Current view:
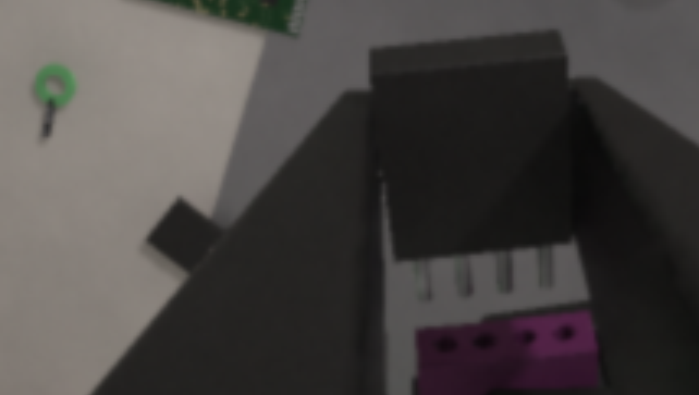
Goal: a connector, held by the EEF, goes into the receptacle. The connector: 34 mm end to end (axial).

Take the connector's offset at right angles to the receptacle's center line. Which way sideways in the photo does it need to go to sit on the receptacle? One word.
right
